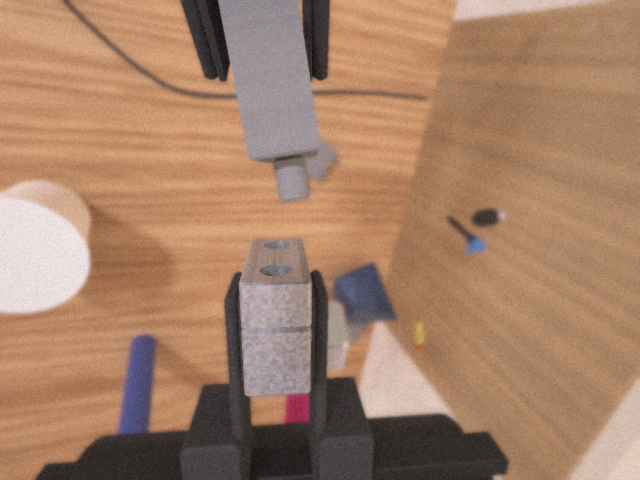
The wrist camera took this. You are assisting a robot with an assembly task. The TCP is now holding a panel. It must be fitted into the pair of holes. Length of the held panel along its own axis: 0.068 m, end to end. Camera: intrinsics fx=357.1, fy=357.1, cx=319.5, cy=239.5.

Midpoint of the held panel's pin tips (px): (297, 196)
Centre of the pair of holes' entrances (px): (276, 256)
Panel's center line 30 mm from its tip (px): (271, 46)
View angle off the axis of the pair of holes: 71.9°
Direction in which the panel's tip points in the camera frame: [0.16, 0.97, 0.20]
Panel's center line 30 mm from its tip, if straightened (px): (296, 41)
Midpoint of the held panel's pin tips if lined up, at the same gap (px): (275, 195)
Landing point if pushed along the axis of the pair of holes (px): (297, 257)
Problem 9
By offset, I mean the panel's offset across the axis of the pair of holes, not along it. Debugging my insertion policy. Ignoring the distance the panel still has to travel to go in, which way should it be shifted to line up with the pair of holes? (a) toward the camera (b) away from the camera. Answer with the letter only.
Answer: b
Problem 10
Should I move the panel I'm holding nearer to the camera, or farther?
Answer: I should move it farther.
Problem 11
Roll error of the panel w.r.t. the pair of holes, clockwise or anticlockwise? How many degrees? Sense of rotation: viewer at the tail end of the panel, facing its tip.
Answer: Clockwise, 4.3°
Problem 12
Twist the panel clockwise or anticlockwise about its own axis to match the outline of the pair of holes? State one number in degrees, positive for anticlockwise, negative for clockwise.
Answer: +4.3
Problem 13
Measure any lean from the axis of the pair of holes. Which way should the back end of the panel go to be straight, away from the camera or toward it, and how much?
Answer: Toward the camera, 5.0 degrees.
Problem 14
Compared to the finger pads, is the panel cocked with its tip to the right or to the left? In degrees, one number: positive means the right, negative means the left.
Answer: +9.3
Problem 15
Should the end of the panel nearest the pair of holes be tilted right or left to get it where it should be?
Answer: left
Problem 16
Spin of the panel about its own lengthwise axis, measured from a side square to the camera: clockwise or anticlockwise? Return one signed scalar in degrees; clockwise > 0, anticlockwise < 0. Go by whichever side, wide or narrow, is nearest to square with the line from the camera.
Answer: +2.9
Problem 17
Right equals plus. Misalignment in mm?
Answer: 4.7 mm
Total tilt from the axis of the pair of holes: 10.6°
